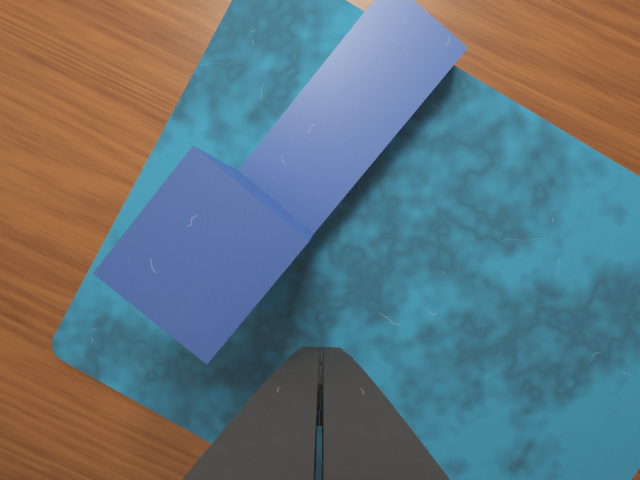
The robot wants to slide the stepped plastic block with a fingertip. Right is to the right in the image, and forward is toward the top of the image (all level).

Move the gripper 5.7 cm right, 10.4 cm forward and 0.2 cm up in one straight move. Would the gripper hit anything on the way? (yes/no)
no

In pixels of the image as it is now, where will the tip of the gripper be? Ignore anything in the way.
(449, 136)

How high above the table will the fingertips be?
1.5 cm

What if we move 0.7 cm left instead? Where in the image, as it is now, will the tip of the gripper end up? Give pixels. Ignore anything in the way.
(305, 363)

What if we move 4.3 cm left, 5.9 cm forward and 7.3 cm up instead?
(138, 259)
